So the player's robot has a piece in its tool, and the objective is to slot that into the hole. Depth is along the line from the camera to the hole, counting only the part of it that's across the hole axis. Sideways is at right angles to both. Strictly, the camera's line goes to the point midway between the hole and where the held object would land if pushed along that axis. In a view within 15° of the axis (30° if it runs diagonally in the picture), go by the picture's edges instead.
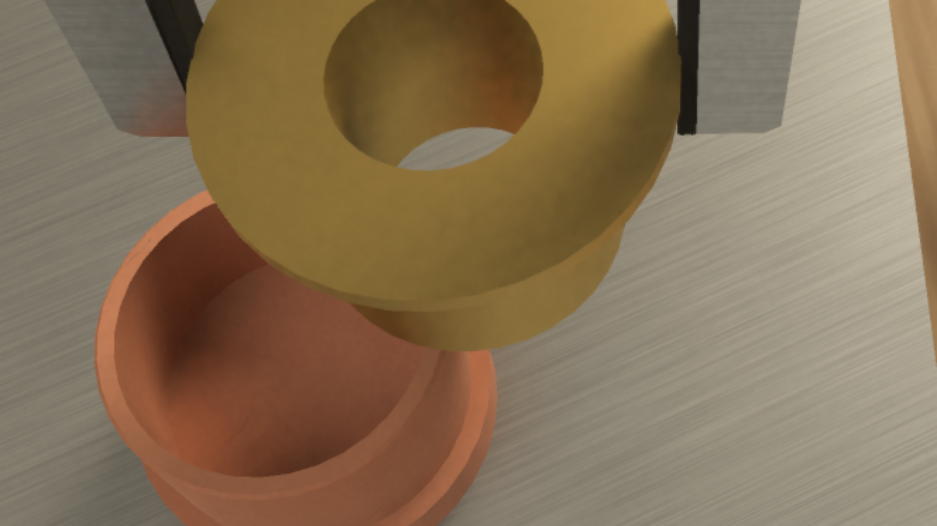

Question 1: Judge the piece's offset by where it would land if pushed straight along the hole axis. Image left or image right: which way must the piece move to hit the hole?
Image left
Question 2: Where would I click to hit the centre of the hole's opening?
(271, 325)
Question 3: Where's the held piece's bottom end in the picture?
(472, 207)
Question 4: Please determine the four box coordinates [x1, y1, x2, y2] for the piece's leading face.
[319, 76, 625, 350]
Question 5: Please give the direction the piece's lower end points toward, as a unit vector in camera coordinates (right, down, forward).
[0.02, 0.40, 0.91]
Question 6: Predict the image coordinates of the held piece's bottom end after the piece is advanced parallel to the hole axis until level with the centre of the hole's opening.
(483, 245)
